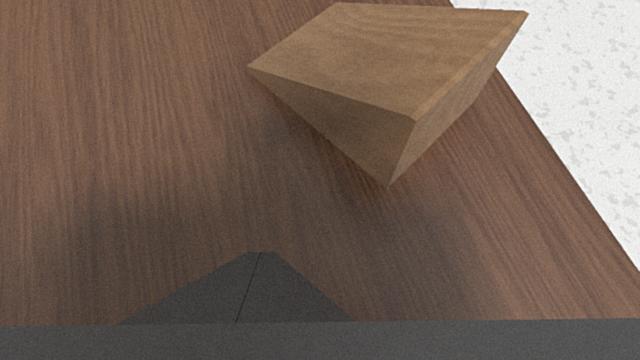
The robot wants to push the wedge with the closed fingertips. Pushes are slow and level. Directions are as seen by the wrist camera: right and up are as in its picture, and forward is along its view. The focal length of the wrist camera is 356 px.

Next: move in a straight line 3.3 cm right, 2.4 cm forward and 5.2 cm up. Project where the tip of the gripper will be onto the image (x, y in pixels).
(374, 84)

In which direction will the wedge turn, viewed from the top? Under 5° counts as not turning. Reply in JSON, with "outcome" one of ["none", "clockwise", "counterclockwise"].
{"outcome": "none"}

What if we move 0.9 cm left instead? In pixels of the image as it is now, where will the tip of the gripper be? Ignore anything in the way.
(225, 261)

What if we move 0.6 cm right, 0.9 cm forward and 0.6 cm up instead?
(288, 232)

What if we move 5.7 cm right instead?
(482, 261)
